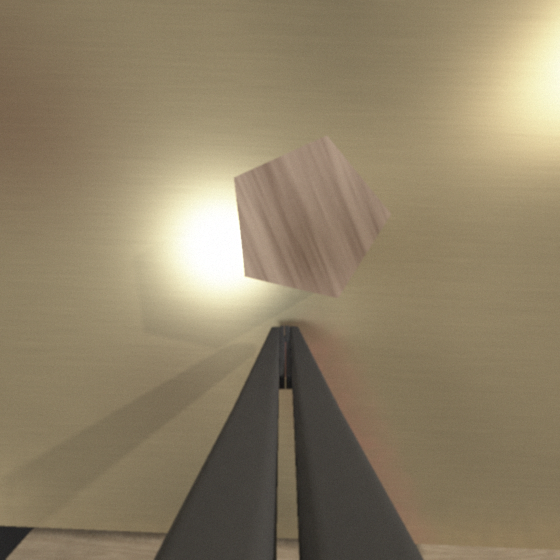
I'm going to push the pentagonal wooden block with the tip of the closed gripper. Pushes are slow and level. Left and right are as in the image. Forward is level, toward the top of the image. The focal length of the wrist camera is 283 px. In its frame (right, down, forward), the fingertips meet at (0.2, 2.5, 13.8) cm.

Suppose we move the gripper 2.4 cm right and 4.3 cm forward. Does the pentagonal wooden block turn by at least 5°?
Yes
